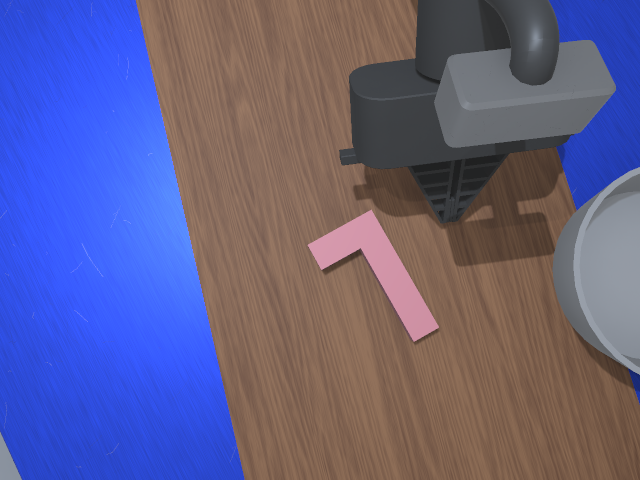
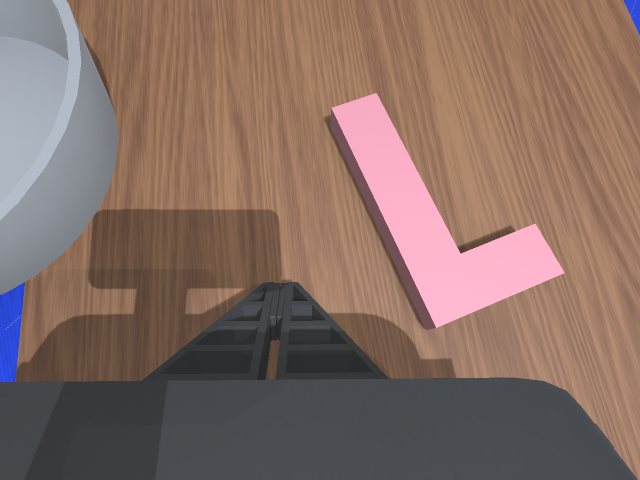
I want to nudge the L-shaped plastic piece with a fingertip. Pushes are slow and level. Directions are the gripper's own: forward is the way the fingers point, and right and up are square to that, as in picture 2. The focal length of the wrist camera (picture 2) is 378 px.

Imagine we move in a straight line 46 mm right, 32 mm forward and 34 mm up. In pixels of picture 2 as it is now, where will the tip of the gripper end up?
(412, 163)

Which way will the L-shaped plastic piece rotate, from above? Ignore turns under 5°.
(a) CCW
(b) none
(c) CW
c

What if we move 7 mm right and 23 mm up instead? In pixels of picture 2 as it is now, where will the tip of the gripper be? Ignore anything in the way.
(303, 228)

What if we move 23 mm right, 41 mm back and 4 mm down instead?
(367, 406)

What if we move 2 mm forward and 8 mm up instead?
(280, 268)

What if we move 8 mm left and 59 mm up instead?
(241, 98)
